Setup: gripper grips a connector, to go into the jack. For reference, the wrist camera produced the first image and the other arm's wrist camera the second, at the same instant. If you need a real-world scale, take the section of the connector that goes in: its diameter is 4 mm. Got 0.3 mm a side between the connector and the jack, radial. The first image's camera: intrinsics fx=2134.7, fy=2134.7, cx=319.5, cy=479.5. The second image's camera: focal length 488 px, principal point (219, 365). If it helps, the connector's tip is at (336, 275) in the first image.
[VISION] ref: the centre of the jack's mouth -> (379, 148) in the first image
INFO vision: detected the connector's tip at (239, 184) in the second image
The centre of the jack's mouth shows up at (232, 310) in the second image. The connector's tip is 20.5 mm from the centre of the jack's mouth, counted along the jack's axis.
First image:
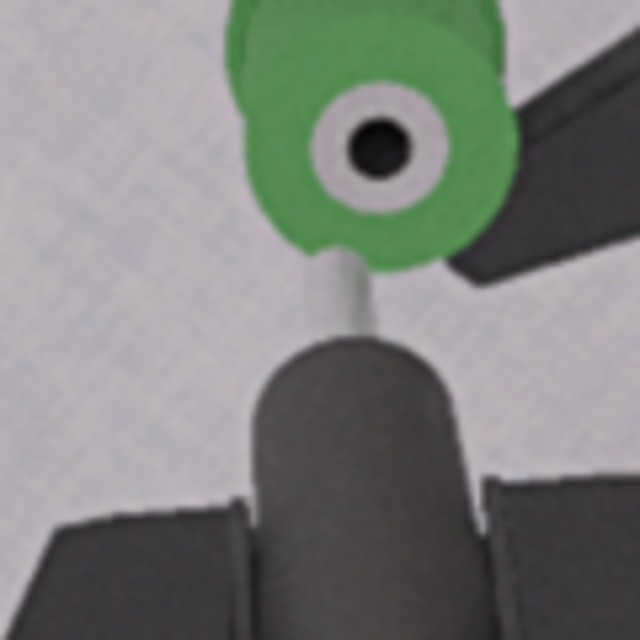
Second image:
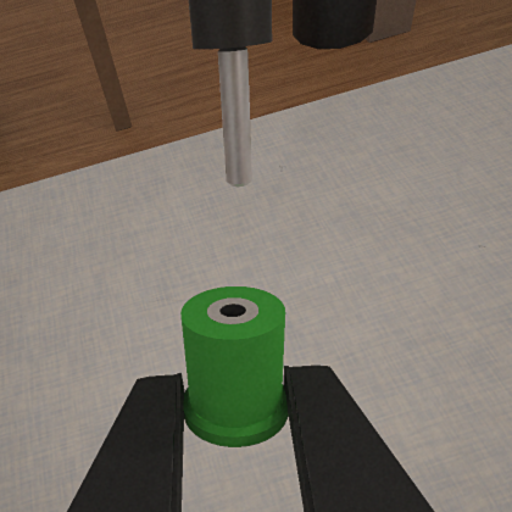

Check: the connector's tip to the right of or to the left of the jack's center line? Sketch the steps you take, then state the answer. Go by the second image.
Leading end at (239, 184), jack at (232, 310)
Gap along the axis ≈ 20.5 mm
Pushed straight in, it lands at (241, 301)
Its miss has a component of 8.8 px right
Scale that way ≈ 5.67 px/mm
Offset = 8.8 / 5.67 = 1.6 mm
Answer: right
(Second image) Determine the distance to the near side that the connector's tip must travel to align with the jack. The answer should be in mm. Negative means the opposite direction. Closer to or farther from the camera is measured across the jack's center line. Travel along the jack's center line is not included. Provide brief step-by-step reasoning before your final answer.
The second image: leading end at (239, 184), jack at (232, 310)
The first image: leading end at (336, 275), jack at (379, 148)
Let g be the gap along the axis, d the offset away from the second image's camera, and s the offset to the right in the second image
s ≈ 1.6 mm
In the second image it looks 19.3 mm out along the axis: 0.86 g + 0.5 d - 0.01 s = 19.3
In the first image it looks -3.6 mm across the axis (right is positive): -0.94 d - 0.35 s = -3.6
Solving: g = 20.6 mm, d = 3.2 mm
Answer: 3.2
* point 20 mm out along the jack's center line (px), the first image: (397, 267)
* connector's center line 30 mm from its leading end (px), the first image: (368, 555)
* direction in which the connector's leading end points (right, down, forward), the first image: [-0.04, -0.51, 0.86]
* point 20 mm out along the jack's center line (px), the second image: (229, 194)
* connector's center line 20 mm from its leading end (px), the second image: (231, 26)
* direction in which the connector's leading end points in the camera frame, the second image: [0.08, 0.80, 0.59]
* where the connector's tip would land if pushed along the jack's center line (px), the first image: (326, 152)
